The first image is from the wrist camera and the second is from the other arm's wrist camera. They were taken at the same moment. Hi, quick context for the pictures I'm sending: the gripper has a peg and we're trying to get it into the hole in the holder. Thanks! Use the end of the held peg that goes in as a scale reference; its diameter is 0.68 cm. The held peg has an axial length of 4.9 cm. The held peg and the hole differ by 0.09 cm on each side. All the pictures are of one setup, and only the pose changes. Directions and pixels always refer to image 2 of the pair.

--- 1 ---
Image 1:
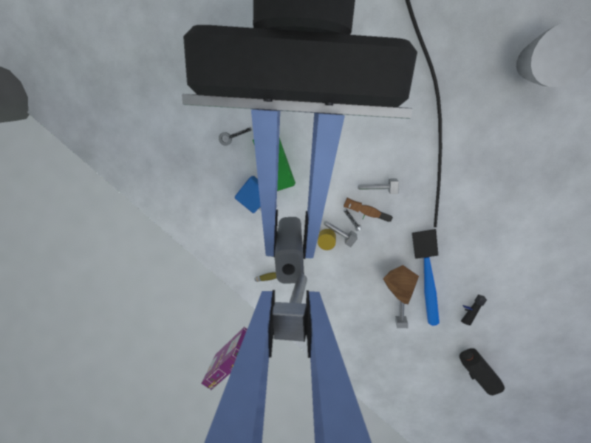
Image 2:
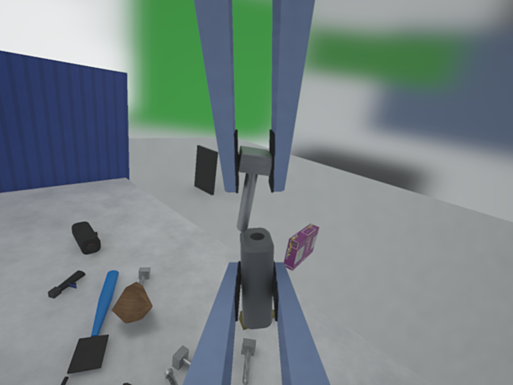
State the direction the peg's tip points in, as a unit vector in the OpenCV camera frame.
[-0.18, 0.91, 0.39]
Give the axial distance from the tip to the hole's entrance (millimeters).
1 mm

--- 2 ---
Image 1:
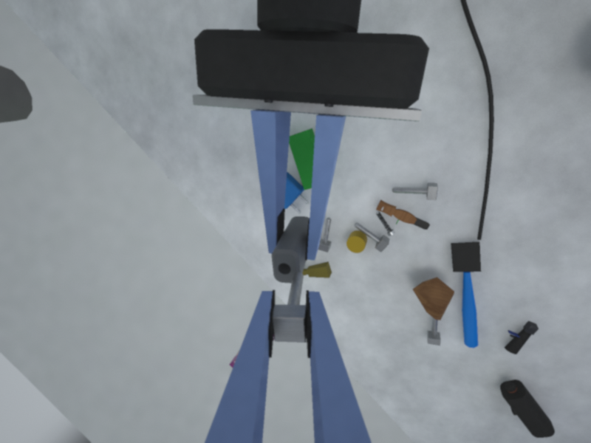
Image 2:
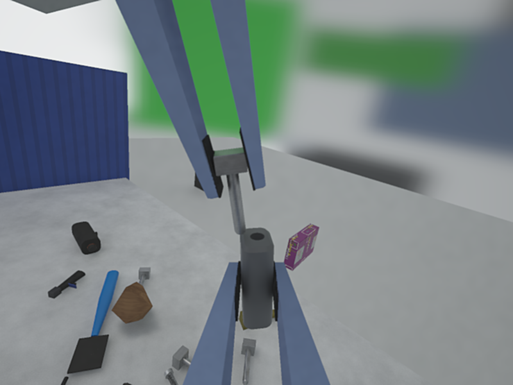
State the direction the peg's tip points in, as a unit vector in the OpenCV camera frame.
[0.10, 0.93, 0.36]
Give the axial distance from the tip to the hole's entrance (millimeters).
1 mm
